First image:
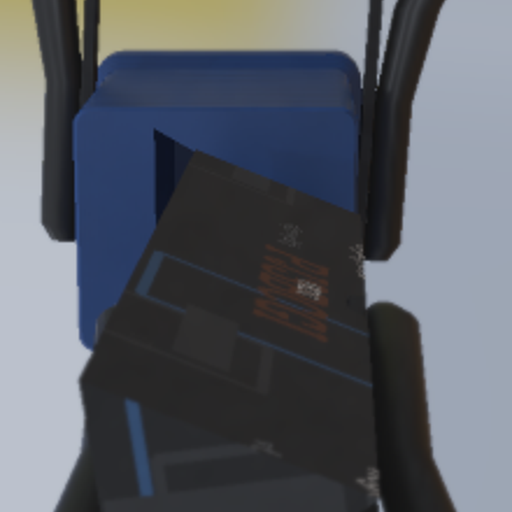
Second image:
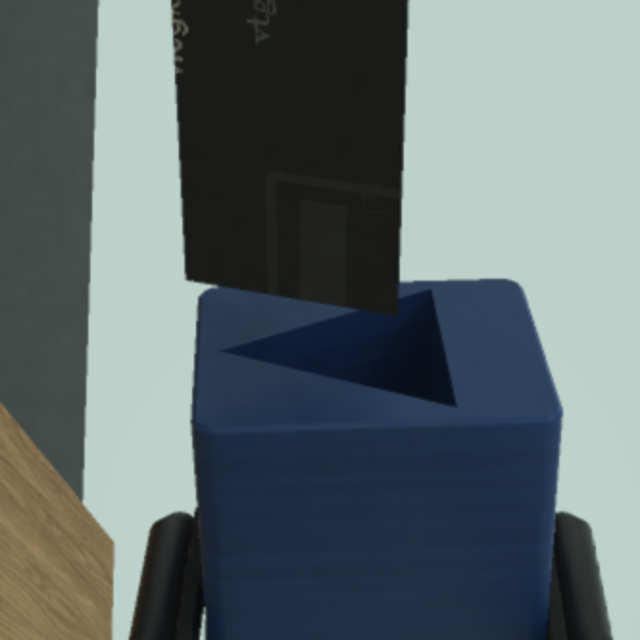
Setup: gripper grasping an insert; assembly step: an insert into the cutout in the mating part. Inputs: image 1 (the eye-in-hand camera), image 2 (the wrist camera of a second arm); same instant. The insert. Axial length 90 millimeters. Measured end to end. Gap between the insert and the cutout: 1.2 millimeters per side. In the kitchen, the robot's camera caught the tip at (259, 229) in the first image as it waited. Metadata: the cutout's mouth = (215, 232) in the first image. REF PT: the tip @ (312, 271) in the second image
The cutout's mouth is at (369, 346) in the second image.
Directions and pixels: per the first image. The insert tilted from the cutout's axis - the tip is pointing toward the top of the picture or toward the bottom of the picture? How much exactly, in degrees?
Down, 1 deg
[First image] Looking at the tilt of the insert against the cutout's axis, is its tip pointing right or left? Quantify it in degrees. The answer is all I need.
Right, 1 deg
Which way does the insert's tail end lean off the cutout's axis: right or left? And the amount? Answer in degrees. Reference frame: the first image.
Left, 1 deg
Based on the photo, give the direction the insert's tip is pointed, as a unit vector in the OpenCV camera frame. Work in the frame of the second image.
[-0.02, 0.81, 0.58]
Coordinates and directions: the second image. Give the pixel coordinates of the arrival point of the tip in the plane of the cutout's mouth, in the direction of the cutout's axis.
(314, 358)
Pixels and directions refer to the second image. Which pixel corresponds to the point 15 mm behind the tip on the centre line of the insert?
(312, 85)
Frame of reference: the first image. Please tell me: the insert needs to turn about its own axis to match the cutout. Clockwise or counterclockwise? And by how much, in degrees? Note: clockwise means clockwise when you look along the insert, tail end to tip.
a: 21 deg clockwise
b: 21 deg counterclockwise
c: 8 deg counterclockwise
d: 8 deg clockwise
d
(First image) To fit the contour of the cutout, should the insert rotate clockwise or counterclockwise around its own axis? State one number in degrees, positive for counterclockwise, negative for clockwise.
-8
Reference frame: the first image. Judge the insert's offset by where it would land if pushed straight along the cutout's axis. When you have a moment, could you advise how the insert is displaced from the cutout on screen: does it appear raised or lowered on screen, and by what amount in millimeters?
Raised, 1.9 mm
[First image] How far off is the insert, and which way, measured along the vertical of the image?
1.9 mm toward the top
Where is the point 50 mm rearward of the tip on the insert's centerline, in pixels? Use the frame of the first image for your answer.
(233, 349)
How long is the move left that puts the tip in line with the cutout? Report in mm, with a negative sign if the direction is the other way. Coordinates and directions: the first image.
4.6
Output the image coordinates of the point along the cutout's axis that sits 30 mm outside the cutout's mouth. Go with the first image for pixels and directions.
(202, 299)
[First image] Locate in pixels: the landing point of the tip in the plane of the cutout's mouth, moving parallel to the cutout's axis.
(260, 214)
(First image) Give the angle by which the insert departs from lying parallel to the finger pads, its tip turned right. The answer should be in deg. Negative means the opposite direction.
2
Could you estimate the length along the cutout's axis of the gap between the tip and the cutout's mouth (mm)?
7.8 mm
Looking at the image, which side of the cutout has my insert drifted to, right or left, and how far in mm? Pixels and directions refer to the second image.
Left, 4.5 mm
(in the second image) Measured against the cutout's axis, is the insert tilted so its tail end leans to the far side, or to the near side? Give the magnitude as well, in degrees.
Near side, 1 deg
